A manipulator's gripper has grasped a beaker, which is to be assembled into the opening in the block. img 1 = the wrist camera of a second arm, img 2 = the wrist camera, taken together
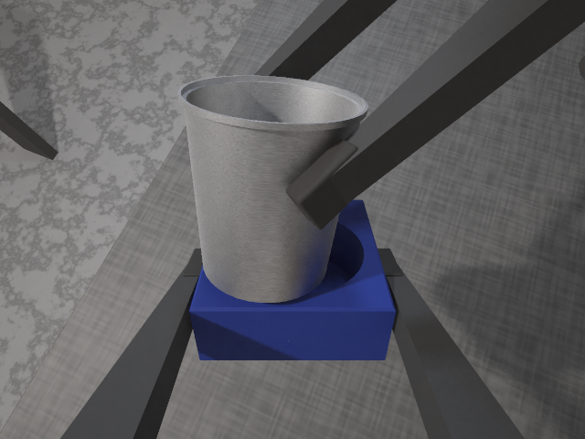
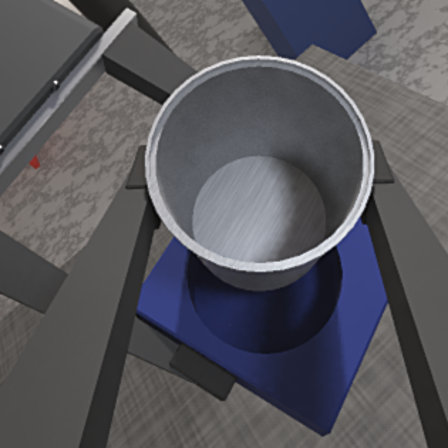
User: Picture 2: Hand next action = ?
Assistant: Swing the beaker's tail end 6 degrees away from the camera, pivoting on its leading end. Move the beaker 1.9 mm right and 18.9 mm toward the camera. Then guide it straight in.
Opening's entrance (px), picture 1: (301, 248)
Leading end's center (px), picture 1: (265, 259)
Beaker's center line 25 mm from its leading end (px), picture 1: (268, 209)
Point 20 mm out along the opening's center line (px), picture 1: (301, 212)
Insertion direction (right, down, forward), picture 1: [0.00, 0.83, 0.56]
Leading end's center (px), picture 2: (259, 219)
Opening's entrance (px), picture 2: (264, 270)
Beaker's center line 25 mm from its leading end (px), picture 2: (259, 200)
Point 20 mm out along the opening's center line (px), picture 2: (264, 254)
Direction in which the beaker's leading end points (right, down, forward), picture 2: [0.00, 0.43, 0.90]
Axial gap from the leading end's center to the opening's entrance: 2.7 mm
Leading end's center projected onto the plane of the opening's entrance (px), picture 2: (259, 221)
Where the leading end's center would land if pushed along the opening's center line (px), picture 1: (265, 264)
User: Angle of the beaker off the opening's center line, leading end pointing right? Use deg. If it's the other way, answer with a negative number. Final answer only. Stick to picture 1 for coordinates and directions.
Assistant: -5
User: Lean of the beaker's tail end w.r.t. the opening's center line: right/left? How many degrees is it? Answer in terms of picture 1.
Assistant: 5 degrees right
